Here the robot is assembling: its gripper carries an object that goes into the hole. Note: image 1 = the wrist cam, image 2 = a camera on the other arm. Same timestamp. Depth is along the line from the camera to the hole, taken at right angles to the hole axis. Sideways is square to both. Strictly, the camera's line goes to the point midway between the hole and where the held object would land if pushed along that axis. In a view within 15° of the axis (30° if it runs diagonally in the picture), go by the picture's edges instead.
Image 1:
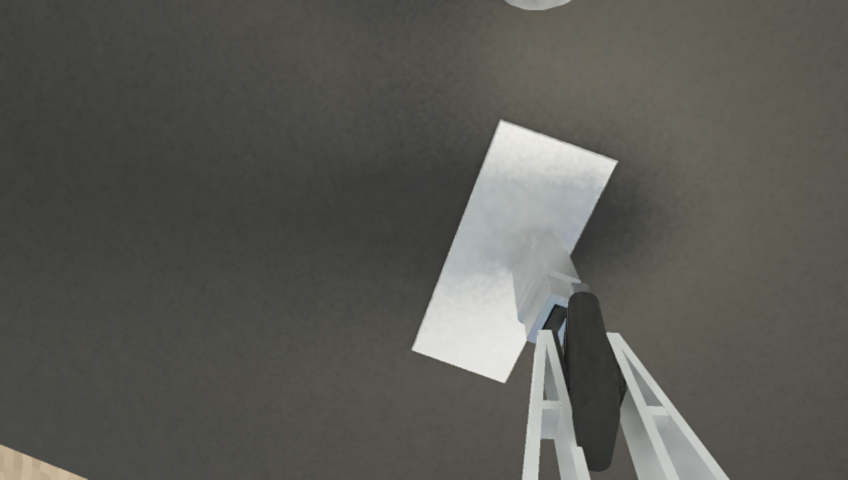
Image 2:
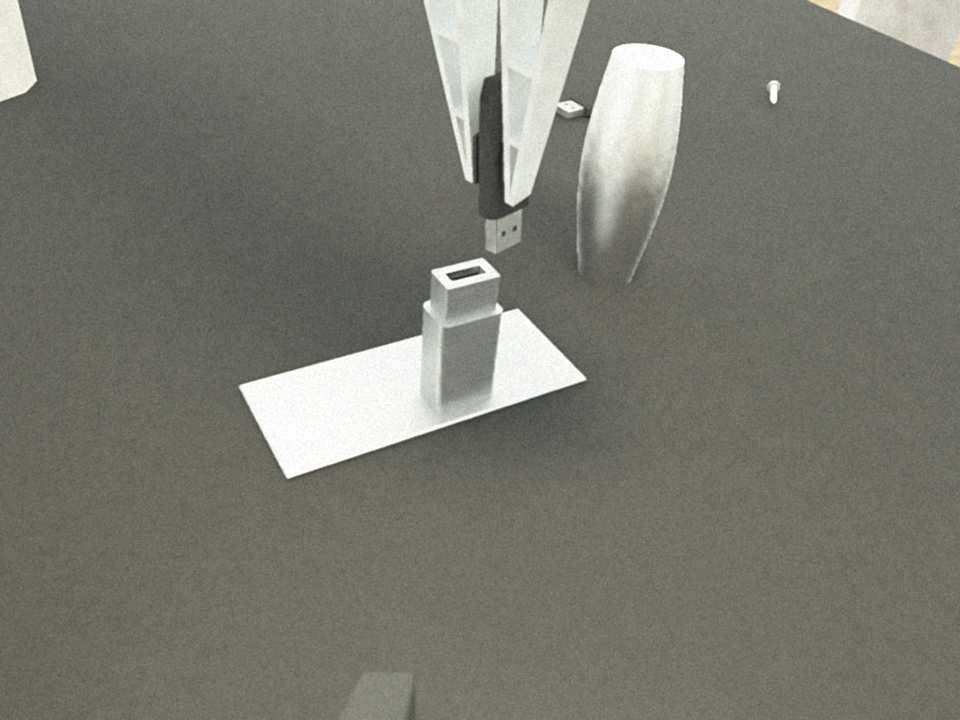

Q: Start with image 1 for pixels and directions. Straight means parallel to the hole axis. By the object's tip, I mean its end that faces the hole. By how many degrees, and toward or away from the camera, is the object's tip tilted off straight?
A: 3.6 degrees, away from the camera.
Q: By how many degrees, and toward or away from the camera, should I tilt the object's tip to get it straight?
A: 3.6 degrees, toward the camera.
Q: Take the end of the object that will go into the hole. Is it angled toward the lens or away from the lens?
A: Away from the lens
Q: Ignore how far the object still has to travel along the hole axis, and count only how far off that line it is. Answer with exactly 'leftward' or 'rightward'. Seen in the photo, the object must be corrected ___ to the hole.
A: leftward
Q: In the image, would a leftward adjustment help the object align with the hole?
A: Yes
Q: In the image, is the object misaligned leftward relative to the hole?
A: No
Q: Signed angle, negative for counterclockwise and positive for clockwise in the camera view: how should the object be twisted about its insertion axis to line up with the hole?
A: 18.0°
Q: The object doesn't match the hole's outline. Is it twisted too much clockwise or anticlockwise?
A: anticlockwise
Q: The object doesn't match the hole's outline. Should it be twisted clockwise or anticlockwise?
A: clockwise
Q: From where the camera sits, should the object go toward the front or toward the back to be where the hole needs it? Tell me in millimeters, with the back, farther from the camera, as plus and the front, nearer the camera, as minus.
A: +10 mm
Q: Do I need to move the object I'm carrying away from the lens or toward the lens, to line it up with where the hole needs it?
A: I need to move it away from the lens.
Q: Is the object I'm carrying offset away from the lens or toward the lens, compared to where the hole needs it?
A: It's offset toward the lens.
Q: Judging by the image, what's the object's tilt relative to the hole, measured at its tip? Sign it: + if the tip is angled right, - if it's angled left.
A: 5.8°
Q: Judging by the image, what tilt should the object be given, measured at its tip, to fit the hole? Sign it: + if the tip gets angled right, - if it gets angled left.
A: -5.8°
